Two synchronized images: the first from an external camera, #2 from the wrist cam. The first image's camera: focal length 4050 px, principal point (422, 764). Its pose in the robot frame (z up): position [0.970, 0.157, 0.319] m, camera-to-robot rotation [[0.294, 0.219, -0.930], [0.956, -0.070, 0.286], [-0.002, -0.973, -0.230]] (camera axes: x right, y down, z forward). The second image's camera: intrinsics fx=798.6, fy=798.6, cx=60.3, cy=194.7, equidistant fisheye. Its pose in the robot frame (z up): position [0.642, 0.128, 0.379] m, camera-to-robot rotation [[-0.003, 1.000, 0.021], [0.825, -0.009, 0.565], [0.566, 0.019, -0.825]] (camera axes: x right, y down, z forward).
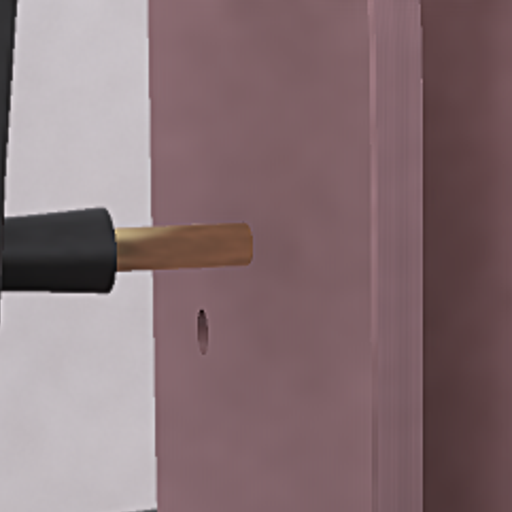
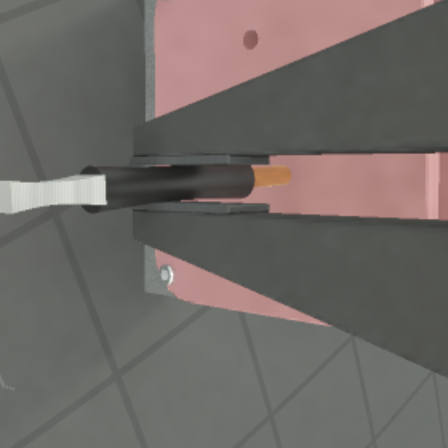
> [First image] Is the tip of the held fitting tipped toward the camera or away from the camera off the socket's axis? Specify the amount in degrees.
away, 3 degrees
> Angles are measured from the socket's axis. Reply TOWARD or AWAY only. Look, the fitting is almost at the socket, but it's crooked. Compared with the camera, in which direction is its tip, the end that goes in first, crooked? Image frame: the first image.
AWAY
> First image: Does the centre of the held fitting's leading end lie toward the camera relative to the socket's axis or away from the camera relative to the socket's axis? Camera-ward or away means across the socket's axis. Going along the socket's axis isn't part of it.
toward
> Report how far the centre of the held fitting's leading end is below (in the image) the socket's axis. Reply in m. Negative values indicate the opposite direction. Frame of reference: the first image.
-0.0074
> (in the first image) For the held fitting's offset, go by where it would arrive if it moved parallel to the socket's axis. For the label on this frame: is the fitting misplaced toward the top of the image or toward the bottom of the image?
Top
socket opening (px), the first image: (202, 332)
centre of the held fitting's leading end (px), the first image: (246, 244)
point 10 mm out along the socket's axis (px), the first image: (94, 336)
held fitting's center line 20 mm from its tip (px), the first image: (14, 254)
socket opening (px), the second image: (250, 39)
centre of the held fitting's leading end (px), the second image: (284, 175)
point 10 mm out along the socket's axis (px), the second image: (215, 33)
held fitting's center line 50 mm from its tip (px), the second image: (62, 191)
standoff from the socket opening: 0.0028 m
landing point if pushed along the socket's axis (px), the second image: (293, 175)
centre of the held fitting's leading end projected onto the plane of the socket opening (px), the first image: (279, 243)
